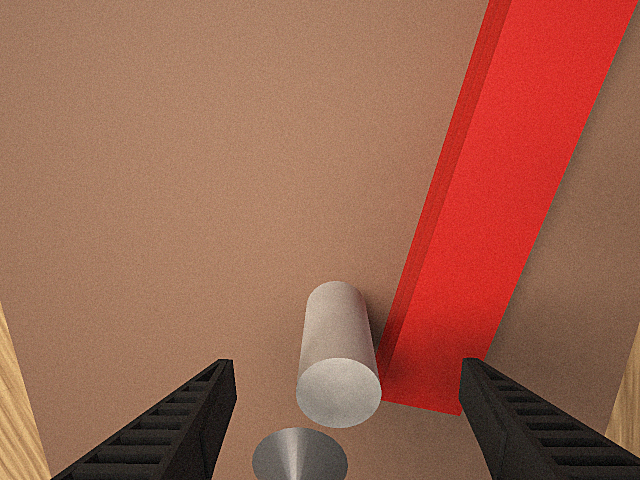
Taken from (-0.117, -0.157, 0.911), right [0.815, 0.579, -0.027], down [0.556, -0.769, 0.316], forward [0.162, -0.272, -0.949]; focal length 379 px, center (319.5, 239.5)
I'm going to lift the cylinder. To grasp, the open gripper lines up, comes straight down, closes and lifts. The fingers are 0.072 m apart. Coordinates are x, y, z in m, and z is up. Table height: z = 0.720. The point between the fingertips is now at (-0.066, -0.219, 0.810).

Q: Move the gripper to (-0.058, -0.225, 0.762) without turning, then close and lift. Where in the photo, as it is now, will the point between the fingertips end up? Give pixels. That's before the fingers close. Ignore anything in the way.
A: (348, 324)

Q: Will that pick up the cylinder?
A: Yes.
